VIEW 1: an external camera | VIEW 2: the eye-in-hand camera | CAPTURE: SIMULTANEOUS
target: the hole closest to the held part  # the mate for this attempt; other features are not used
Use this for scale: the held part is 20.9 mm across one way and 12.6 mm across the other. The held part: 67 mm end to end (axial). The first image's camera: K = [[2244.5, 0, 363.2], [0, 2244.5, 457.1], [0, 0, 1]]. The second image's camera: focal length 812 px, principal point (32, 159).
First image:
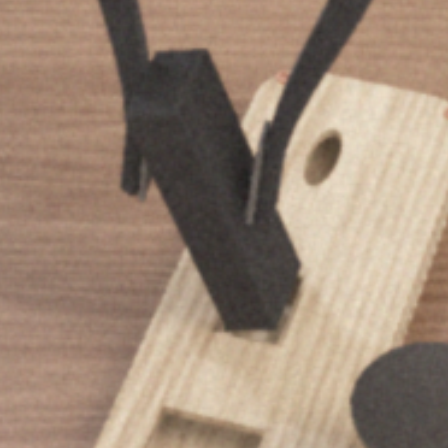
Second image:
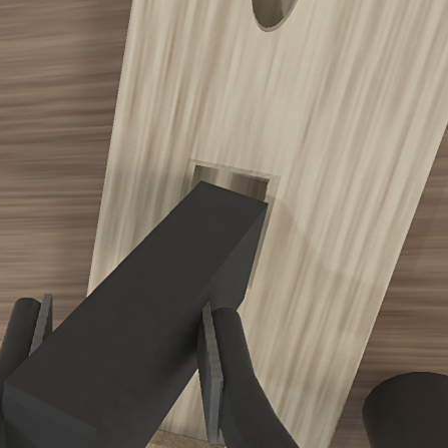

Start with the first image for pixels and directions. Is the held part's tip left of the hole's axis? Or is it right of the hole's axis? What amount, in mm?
0.7 mm right
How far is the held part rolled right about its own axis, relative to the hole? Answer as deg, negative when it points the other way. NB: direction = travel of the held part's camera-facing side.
0.5
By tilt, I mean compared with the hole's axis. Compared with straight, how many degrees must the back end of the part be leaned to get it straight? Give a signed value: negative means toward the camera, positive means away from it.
-6.2°
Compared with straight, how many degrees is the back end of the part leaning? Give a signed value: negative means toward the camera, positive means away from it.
+6.2°
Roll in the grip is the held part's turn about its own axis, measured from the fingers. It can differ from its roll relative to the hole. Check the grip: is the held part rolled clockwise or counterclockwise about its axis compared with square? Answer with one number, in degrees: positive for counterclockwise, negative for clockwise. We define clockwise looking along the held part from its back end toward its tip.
-7.2
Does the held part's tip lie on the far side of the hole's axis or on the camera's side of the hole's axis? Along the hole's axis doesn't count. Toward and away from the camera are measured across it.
Camera's side
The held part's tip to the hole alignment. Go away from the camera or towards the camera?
Away
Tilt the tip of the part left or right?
Left
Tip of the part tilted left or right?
Right
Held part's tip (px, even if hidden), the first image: (266, 300)
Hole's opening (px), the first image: (263, 300)
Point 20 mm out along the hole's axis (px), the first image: (260, 241)
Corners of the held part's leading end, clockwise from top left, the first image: (257, 271), (298, 271), (274, 330), (233, 330)
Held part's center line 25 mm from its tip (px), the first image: (230, 223)
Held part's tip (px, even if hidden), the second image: (224, 238)
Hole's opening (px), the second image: (220, 225)
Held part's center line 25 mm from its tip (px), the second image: (172, 303)
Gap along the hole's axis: 1.8 mm
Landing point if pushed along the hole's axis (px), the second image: (225, 233)
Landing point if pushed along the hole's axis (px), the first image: (266, 305)
